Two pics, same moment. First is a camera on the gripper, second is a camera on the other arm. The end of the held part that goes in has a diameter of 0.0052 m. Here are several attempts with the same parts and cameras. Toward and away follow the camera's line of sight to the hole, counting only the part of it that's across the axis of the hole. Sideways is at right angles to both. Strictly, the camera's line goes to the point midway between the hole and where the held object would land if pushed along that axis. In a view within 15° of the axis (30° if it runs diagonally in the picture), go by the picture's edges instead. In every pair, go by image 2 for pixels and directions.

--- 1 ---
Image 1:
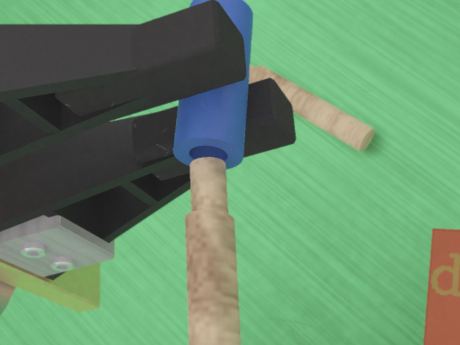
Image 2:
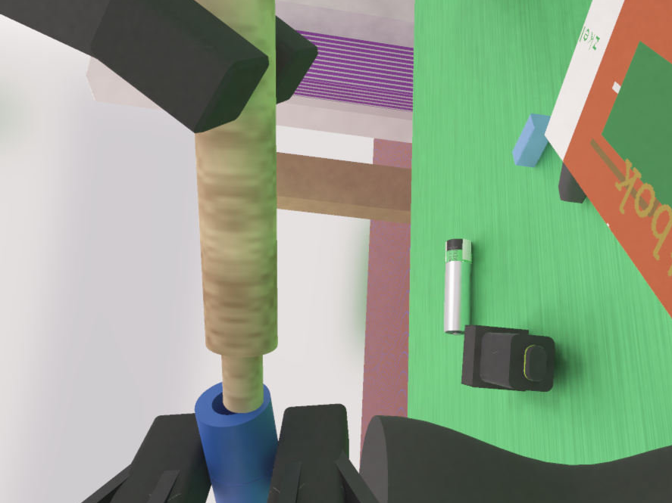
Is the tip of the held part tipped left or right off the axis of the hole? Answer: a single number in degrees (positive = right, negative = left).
-8

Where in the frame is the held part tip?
[243, 401]

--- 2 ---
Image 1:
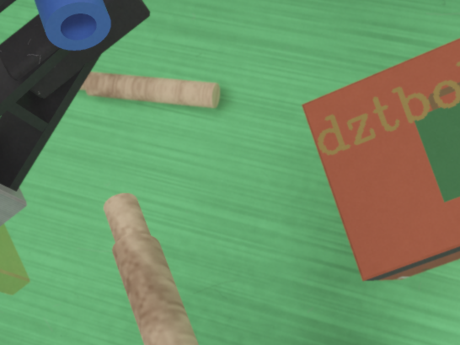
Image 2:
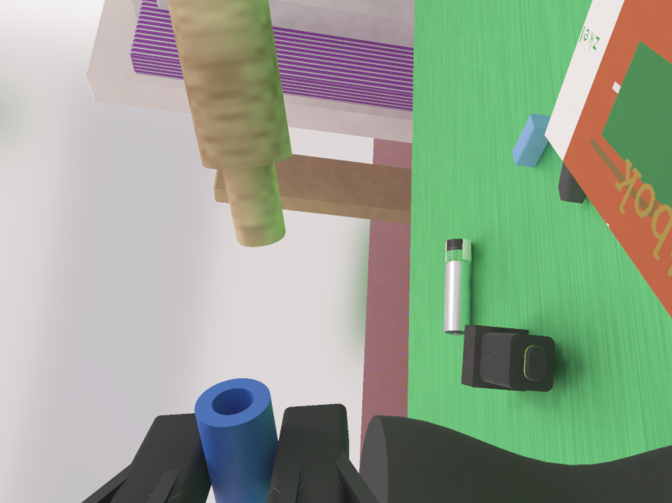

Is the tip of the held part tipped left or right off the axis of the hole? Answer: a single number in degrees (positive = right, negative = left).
1

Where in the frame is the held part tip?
[261, 237]

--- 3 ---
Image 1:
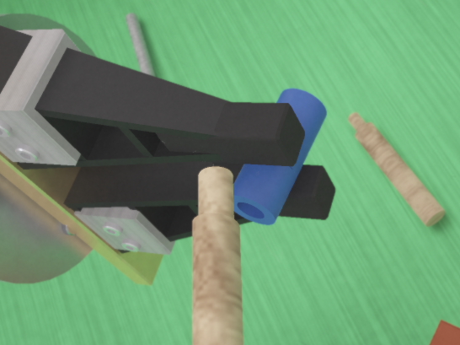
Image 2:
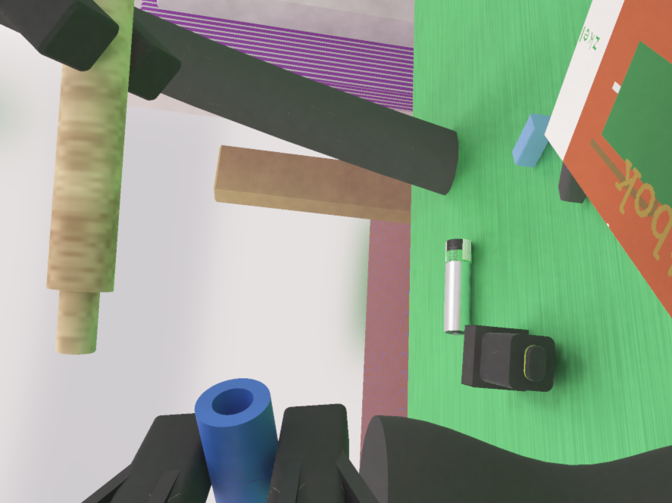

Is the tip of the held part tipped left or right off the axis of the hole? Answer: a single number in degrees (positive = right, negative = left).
-17

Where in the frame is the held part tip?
[75, 351]

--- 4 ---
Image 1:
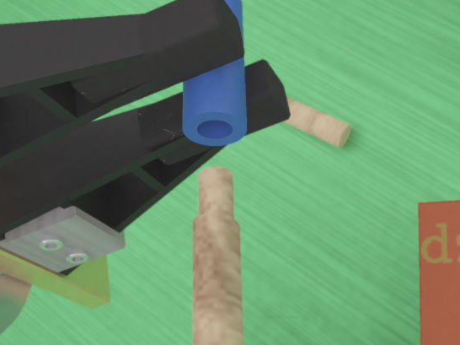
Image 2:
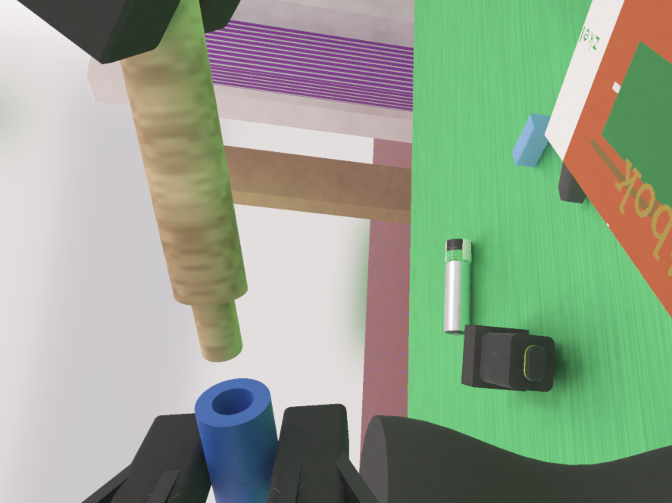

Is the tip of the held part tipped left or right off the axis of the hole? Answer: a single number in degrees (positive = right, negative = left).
0

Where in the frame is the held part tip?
[222, 351]
